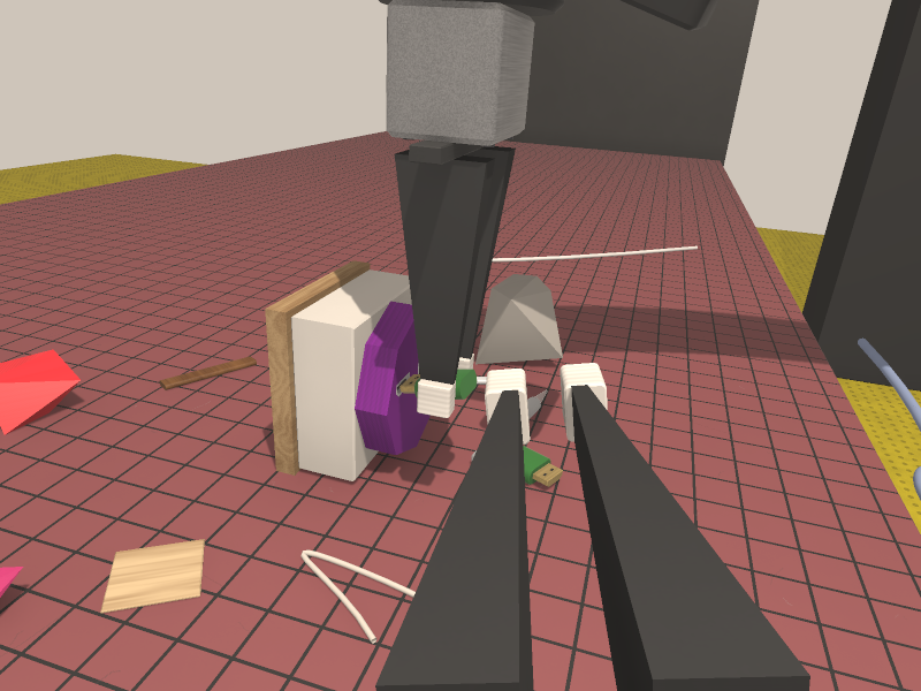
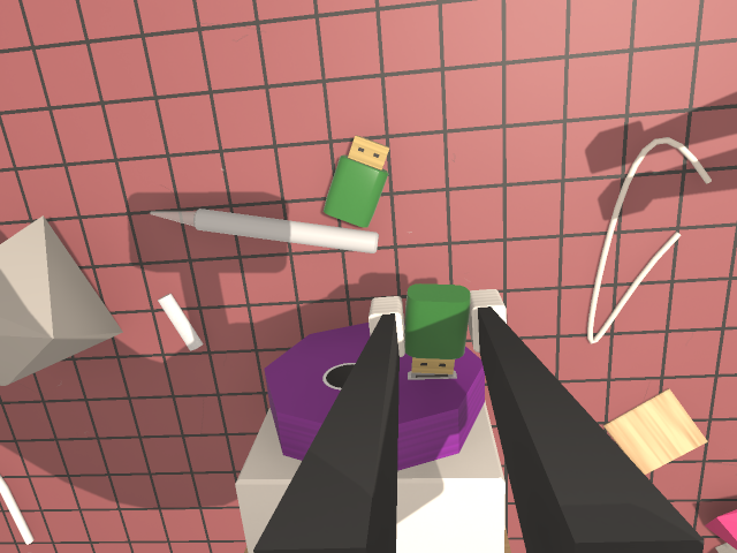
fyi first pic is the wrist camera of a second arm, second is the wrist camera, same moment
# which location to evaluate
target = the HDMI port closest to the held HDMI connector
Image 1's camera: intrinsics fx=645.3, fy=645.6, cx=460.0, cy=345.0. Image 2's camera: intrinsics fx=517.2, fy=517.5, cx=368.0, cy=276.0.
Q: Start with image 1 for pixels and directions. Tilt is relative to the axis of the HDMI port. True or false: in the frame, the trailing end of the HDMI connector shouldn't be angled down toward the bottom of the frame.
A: False
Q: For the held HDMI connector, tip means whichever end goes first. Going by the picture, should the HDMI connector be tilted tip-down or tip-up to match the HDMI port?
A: tip-up
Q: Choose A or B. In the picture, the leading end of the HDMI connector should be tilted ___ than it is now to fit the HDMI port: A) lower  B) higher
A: B
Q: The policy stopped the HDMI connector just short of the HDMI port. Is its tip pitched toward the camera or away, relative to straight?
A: Its tip is pitched away from the camera.
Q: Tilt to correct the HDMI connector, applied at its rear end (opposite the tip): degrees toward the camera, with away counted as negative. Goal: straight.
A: -11.6°
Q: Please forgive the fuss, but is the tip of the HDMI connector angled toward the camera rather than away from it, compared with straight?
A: No
